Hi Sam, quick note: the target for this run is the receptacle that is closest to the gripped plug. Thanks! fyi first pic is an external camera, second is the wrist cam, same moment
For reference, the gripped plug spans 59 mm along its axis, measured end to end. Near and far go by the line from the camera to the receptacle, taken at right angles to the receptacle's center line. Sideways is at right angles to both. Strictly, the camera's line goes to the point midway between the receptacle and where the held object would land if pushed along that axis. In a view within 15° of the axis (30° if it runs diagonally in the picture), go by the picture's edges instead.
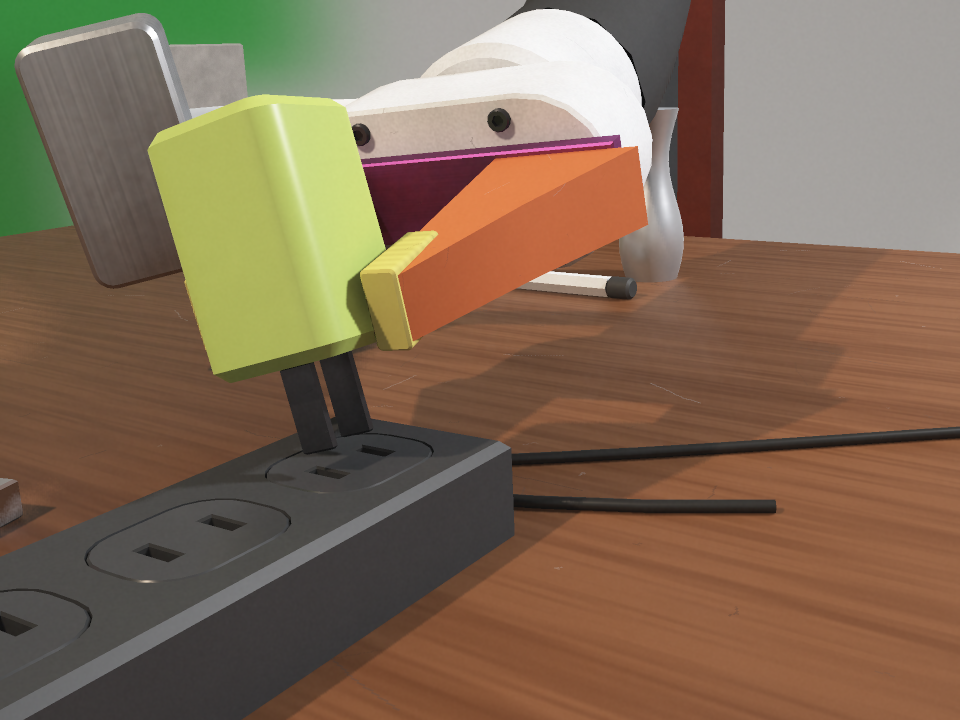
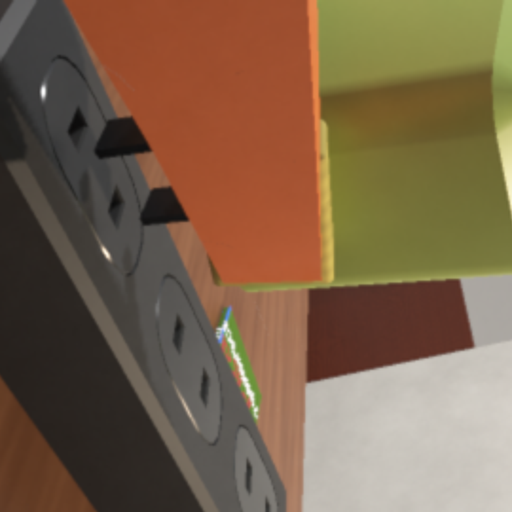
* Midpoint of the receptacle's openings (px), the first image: (350, 461)
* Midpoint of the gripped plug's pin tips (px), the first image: (340, 442)
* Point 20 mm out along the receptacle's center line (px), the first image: (342, 353)
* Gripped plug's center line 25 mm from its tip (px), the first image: (301, 307)
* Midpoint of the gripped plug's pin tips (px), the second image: (124, 174)
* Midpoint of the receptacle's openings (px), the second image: (98, 169)
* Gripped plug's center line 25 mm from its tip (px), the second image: (280, 154)
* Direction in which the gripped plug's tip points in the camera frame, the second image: [-0.93, -0.01, 0.36]
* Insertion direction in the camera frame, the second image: [-0.97, 0.19, 0.16]
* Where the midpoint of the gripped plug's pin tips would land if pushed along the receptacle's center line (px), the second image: (100, 180)
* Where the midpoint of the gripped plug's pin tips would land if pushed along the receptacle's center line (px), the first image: (341, 462)

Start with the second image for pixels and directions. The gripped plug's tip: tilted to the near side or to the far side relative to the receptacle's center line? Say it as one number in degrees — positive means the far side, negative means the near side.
+16

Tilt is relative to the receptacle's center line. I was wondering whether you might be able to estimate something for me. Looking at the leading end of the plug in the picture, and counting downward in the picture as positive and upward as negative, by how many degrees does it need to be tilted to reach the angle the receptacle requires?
+6°

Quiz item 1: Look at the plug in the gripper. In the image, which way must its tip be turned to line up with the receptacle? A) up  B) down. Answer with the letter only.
B

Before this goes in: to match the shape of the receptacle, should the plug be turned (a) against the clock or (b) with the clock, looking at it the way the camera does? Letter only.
b

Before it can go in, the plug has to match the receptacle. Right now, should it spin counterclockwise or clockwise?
clockwise

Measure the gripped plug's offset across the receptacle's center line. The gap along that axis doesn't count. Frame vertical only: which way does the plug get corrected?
Toward the top

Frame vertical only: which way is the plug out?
Toward the bottom

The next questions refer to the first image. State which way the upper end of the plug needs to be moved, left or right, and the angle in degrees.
Right, 11 degrees
